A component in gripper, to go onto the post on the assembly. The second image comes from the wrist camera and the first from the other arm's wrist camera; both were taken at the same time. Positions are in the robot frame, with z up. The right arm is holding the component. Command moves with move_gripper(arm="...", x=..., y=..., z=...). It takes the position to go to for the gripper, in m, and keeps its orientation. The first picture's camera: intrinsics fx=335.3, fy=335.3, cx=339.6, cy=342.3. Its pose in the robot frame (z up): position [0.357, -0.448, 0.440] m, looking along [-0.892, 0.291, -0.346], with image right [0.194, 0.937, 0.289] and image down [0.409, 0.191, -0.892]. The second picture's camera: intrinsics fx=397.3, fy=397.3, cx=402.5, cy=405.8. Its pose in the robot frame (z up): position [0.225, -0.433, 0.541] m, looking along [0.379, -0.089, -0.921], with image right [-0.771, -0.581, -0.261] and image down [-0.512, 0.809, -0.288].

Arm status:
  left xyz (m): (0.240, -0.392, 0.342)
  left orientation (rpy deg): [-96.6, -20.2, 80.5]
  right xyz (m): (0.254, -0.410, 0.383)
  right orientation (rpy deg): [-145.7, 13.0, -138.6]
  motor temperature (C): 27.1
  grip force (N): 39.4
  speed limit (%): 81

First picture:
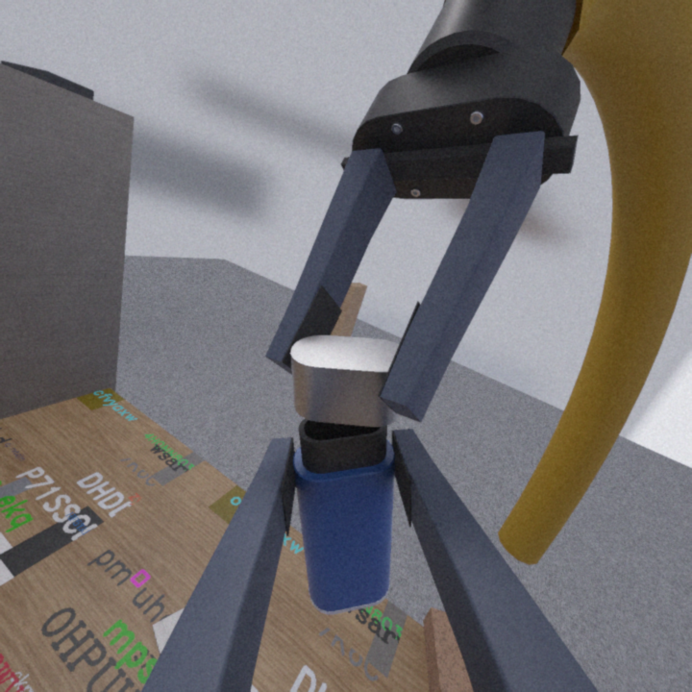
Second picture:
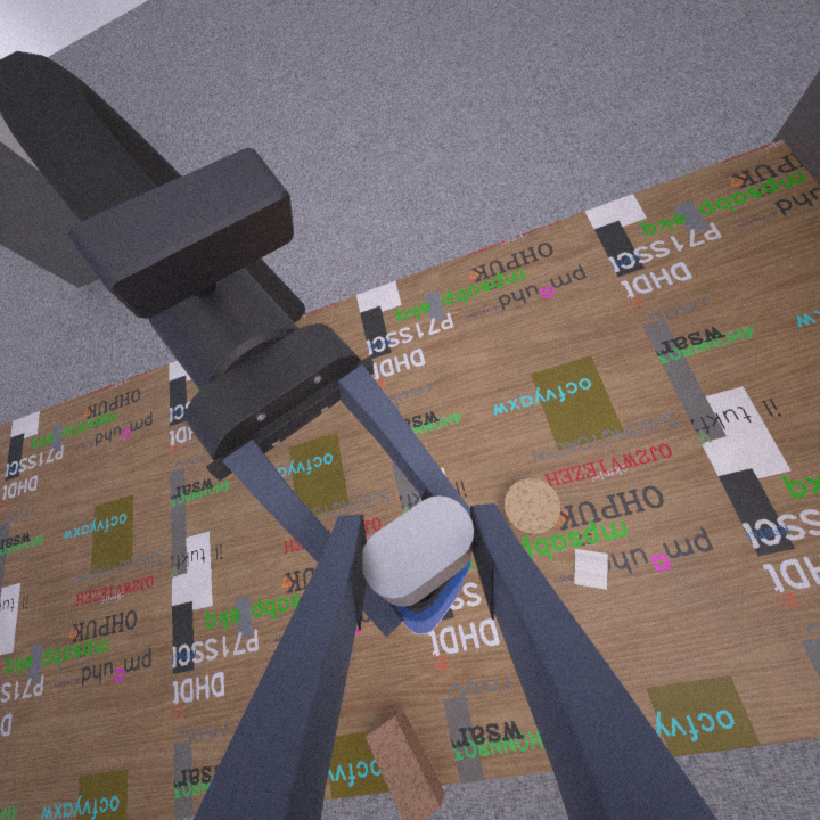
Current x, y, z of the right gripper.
(0.254, -0.410, 0.383)
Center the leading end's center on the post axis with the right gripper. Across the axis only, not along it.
move_gripper(arm="right", x=0.252, y=-0.412, z=0.382)
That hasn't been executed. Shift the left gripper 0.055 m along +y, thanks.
move_gripper(arm="left", x=0.240, y=-0.337, z=0.342)
